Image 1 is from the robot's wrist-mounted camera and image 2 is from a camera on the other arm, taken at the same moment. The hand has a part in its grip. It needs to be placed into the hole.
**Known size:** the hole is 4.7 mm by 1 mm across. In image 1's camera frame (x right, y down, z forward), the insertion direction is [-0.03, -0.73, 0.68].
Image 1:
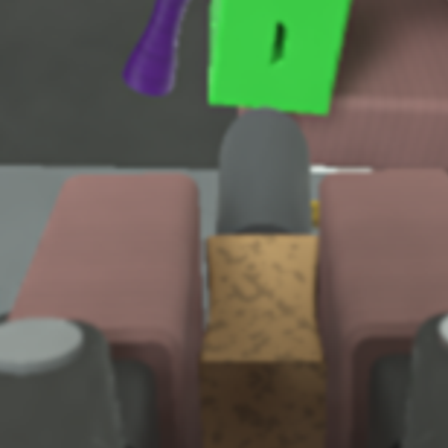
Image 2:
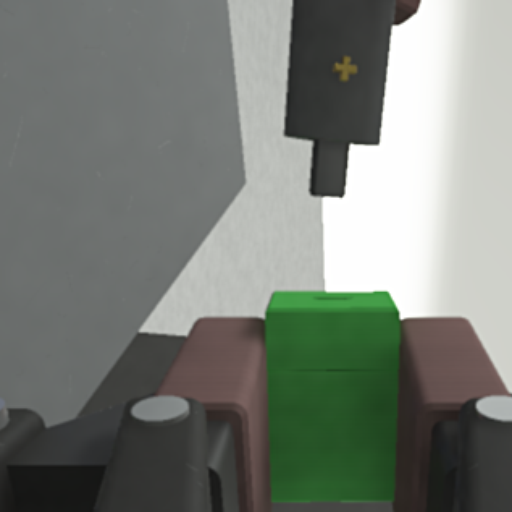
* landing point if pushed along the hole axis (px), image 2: (327, 296)
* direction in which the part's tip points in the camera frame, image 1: [-0.01, -0.66, 0.75]
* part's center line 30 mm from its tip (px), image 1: (262, 367)
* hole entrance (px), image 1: (279, 45)
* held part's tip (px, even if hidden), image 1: (265, 125)
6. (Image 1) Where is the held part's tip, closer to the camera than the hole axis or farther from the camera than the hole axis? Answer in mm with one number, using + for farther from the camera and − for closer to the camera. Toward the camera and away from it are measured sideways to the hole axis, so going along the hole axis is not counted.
0.3
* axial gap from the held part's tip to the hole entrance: 11.4 mm
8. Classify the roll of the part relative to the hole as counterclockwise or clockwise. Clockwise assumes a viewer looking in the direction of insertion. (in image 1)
counterclockwise
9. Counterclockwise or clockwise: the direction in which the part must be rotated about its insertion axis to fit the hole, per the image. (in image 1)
clockwise
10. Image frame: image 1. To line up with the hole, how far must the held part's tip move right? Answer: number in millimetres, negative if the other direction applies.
1.5
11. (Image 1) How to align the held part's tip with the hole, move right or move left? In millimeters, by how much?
right, 1.5 mm
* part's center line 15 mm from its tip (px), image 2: (339, 53)
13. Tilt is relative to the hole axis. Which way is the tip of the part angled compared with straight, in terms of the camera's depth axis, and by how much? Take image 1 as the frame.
Away from the camera, 6°
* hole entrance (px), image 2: (332, 298)
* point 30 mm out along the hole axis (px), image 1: (289, 276)
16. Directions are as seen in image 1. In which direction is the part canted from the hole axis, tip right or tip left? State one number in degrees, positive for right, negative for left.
1
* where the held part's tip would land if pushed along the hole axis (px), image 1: (263, 48)
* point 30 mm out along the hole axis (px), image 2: (331, 11)
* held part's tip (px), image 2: (327, 197)
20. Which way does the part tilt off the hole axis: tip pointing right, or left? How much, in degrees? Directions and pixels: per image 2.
left, 5°
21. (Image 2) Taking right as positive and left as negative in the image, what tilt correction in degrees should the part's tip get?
5°
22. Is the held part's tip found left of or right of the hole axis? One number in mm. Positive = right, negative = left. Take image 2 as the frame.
-0.5
